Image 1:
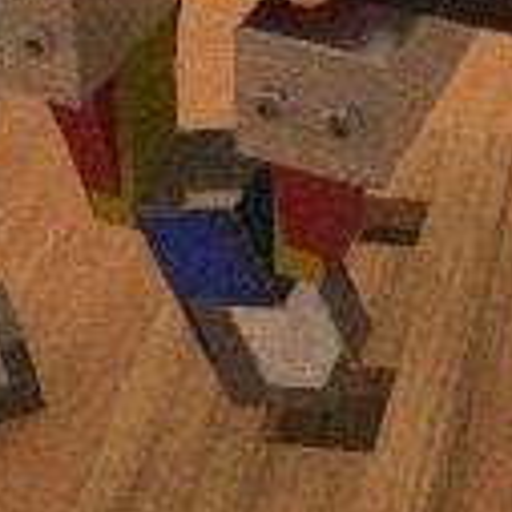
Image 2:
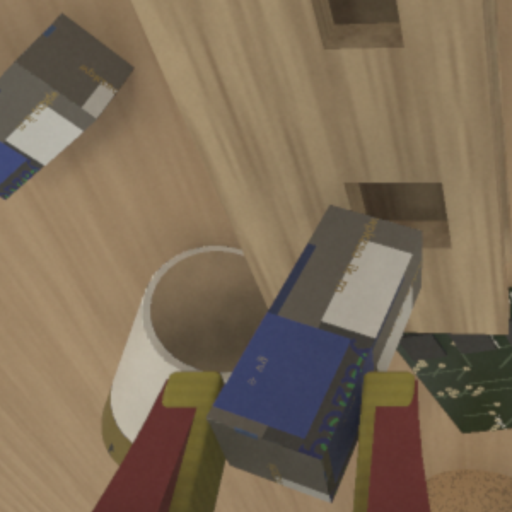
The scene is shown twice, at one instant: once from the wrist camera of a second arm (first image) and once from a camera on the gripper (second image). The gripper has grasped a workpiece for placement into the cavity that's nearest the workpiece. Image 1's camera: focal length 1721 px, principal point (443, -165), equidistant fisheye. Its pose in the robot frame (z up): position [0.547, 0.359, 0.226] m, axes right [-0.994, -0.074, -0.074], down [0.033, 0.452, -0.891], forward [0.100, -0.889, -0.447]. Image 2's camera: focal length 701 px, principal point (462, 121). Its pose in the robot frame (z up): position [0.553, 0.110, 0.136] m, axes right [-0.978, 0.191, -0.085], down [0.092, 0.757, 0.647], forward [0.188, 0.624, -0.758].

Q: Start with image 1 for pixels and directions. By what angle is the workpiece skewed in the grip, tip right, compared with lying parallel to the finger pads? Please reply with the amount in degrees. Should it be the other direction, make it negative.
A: +19
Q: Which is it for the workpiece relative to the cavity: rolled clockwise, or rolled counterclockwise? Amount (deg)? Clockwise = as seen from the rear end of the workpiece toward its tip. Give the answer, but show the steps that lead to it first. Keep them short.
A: Across its tip, its midline runs from (254, 365) to (354, 369)
Matched to the cavity, that would run from (251, 371) to (356, 363)
So it's rolled about 9° clockwise
So: 9 deg clockwise
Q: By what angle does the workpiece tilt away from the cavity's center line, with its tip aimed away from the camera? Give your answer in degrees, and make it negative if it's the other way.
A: -3
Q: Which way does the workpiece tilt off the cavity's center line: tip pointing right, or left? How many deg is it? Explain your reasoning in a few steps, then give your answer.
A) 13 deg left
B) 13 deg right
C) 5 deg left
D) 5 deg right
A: Tip at (303, 367)
30 mm back along its center line: (222, 201)
If it were straight, that would be at (274, 196)
The difference has a component of 51.6 px left
At about 7.99 px/mm, that's 51.6 / 7.99 = 6.5 mm
Its rear end leans asin(6.5 / 30) = 13° that way, so its tip points right
So: B
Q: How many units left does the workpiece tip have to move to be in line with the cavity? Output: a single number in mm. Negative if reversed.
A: -2.4
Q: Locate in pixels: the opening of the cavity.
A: (327, 404)
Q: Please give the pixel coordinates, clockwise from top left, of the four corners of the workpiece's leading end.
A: (275, 326), (374, 329), (333, 412), (232, 406)
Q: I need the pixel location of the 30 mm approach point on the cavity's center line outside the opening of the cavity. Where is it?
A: (300, 239)
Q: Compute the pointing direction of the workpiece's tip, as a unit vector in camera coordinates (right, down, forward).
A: [0.29, 0.86, 0.42]
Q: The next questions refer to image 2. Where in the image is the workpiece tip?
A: (377, 246)
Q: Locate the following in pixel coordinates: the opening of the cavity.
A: (399, 216)
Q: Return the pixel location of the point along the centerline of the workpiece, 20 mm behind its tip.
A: (324, 355)
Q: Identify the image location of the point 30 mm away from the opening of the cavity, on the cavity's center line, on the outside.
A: (366, 379)
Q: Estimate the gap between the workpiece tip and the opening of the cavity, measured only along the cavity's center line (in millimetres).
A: 6.7
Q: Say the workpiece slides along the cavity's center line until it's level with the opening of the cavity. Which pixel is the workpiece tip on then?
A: (384, 215)
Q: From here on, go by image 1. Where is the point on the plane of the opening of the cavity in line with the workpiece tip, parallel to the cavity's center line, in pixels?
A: (309, 402)
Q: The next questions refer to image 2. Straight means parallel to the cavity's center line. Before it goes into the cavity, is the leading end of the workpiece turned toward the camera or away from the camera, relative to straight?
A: toward
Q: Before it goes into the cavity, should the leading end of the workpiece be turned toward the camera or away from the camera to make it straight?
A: away
